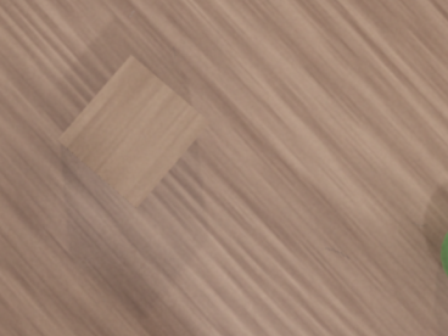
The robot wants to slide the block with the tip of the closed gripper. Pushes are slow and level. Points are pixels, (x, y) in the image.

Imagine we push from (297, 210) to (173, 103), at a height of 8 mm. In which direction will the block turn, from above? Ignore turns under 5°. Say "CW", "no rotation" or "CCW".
CCW
